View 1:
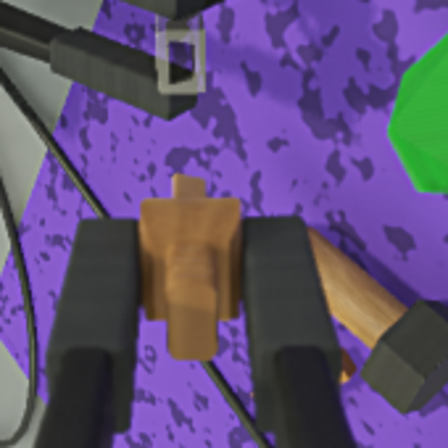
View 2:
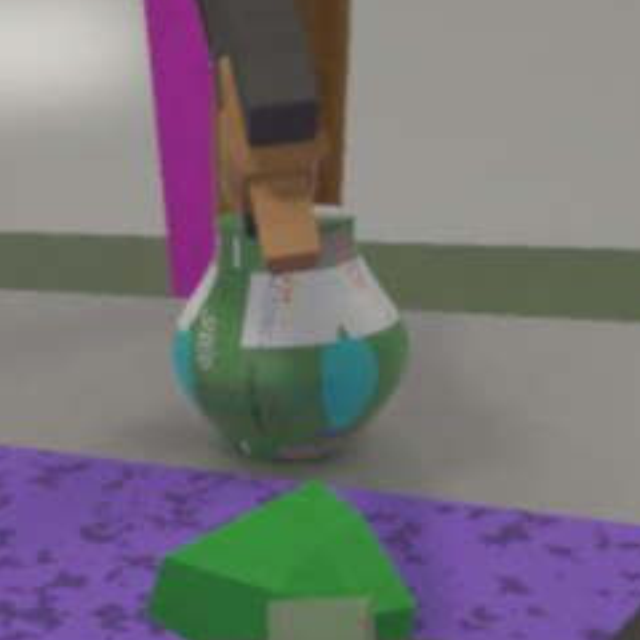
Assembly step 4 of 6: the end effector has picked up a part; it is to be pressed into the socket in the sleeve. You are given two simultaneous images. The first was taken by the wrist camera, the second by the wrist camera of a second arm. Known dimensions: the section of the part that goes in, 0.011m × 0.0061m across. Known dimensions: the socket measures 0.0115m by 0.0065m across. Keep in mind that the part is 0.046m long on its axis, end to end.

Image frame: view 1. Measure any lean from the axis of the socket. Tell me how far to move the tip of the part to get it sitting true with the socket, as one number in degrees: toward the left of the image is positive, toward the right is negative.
2°
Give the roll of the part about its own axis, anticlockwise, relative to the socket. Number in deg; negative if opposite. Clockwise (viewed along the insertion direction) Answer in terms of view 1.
0
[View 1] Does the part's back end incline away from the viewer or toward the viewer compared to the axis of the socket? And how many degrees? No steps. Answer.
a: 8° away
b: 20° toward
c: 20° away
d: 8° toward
d
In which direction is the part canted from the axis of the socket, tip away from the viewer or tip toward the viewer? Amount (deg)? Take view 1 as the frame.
8° away
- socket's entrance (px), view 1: [181, 62]
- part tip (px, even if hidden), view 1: [190, 200]
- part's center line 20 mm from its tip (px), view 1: [190, 245]
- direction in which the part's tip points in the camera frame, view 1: [0.03, -0.34, 0.94]
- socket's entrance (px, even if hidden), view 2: [317, 610]
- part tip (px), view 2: [293, 264]
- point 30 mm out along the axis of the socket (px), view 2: [305, 448]
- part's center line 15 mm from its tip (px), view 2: [278, 197]
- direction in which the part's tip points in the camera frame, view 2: [0.19, 0.94, -0.29]
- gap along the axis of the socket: 68 mm
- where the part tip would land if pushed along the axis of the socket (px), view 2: [318, 607]
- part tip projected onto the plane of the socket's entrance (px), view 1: [175, 62]
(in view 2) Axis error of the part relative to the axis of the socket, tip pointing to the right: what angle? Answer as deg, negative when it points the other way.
7
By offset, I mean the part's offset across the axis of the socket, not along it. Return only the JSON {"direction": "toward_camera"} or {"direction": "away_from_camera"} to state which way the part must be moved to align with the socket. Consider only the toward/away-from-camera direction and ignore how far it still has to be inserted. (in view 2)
{"direction": "away_from_camera"}
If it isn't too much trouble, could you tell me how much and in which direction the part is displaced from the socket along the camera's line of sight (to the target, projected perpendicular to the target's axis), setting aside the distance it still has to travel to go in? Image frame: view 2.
2 mm toward the camera
